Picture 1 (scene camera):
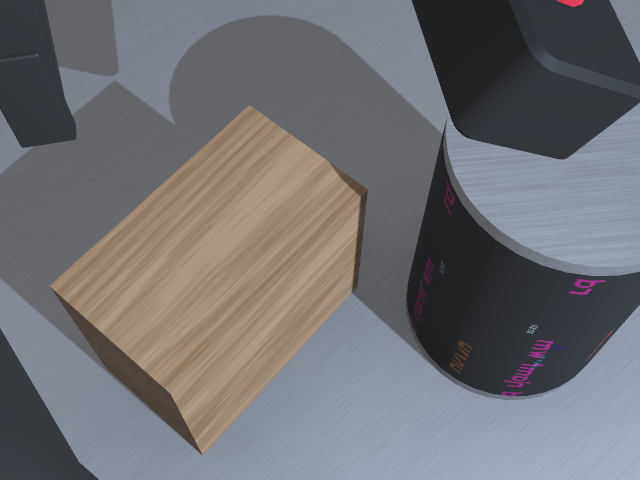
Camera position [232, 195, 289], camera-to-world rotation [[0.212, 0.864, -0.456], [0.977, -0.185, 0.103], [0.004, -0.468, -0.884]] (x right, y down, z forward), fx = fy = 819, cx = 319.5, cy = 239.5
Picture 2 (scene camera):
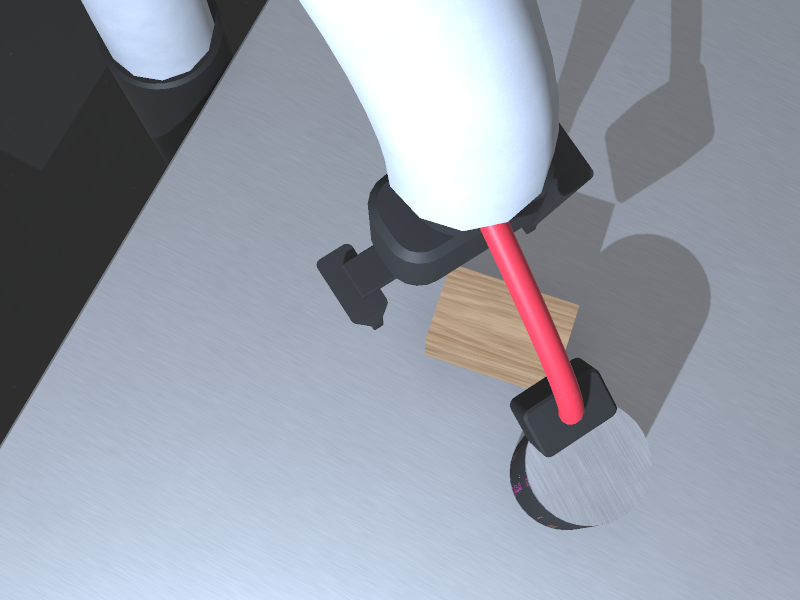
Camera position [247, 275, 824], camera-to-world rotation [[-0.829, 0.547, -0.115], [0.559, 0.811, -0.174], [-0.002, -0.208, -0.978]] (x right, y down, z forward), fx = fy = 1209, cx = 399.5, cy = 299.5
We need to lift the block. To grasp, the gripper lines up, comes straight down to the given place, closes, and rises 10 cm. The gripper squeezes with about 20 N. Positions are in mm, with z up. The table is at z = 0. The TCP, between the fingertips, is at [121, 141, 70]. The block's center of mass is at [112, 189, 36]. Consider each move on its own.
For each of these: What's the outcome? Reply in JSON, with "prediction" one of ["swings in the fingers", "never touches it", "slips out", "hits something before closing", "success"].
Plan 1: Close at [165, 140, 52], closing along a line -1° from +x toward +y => {"prediction": "hits something before closing"}
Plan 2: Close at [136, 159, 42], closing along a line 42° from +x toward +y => {"prediction": "success"}
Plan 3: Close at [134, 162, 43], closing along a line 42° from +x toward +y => {"prediction": "success"}
